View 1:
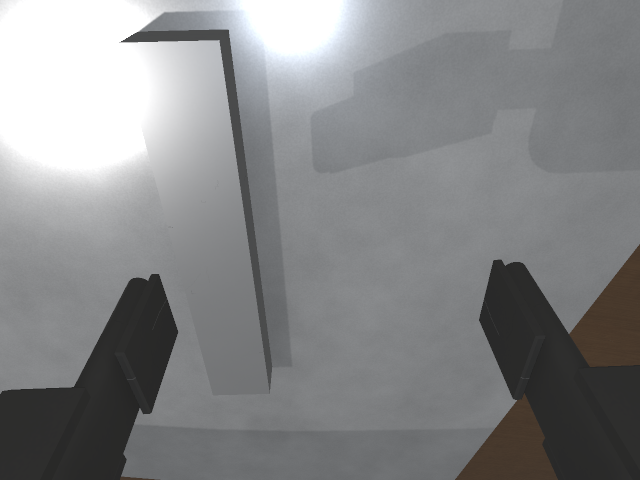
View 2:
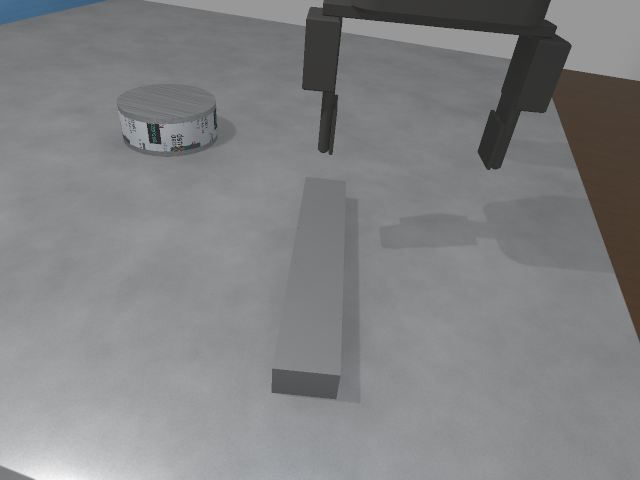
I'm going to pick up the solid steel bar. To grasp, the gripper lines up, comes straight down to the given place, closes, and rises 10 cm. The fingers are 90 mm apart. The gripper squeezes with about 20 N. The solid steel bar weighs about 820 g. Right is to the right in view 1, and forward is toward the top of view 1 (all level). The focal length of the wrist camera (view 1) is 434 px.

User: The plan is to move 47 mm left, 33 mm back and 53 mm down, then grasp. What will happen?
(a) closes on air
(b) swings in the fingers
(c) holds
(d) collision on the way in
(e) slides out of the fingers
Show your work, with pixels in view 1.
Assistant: Open fingertips: (106, 275) and (316, 267)
Their height above the table: 21 mm
Way in: clear.
Between the pads: nothing. They close 2 mm short of it.
Answer: a

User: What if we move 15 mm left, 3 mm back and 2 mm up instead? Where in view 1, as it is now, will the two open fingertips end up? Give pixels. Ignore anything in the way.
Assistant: (116, 318) and (431, 305)

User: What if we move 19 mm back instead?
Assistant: (182, 348) and (471, 336)
